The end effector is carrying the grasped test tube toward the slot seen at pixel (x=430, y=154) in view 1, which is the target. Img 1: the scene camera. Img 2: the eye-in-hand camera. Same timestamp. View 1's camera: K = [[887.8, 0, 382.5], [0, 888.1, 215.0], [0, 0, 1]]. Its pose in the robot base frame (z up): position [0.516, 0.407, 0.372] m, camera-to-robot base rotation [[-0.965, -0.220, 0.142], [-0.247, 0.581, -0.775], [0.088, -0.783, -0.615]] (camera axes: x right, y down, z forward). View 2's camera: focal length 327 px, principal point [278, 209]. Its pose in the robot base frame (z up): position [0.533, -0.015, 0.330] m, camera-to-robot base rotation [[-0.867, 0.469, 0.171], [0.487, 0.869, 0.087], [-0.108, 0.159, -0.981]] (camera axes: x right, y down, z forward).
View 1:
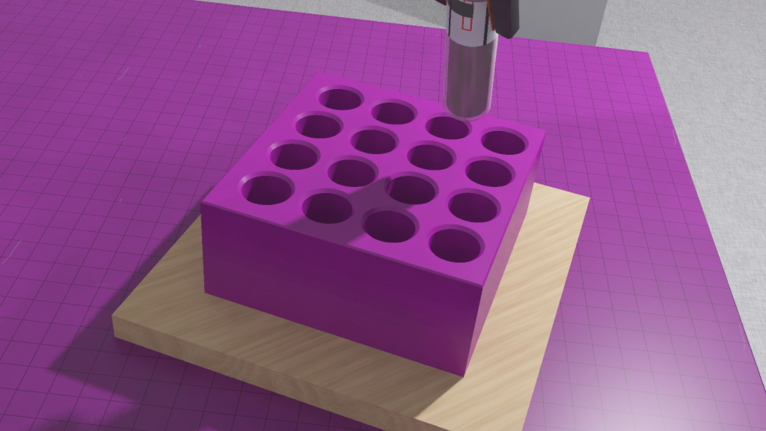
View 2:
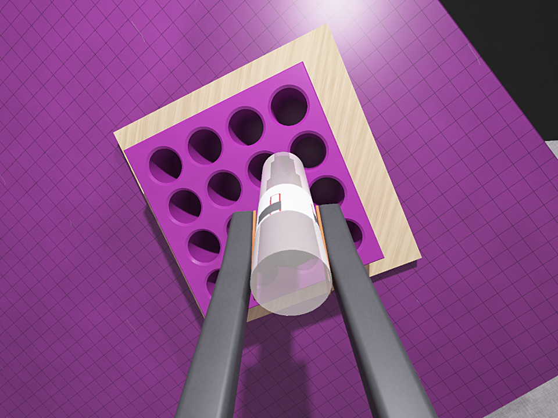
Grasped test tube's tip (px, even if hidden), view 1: [466, 104]
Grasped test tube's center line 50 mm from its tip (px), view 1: [471, 36]
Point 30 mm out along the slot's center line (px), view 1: [436, 111]
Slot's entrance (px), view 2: [264, 171]
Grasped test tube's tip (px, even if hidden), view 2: [283, 171]
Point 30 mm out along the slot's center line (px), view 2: [257, 173]
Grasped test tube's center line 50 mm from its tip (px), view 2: [285, 204]
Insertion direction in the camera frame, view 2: [0.11, -0.16, 0.98]
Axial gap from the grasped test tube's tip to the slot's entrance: 42.3 mm
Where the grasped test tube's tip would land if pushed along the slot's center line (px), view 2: [288, 169]
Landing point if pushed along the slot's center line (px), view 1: [455, 168]
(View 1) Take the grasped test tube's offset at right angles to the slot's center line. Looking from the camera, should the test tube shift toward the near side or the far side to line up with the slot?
Far side
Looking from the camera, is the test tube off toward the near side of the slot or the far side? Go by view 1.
Near side
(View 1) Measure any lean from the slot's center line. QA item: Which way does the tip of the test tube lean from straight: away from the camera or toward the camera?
The tip leans 17° away from the camera.
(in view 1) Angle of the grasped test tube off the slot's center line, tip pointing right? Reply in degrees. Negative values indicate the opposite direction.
+4
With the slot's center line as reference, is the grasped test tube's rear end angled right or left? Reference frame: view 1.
Left
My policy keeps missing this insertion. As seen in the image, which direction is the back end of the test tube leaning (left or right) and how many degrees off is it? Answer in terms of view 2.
Right, 7 degrees
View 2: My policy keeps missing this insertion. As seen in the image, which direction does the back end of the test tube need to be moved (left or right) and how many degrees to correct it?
Left, 7 degrees
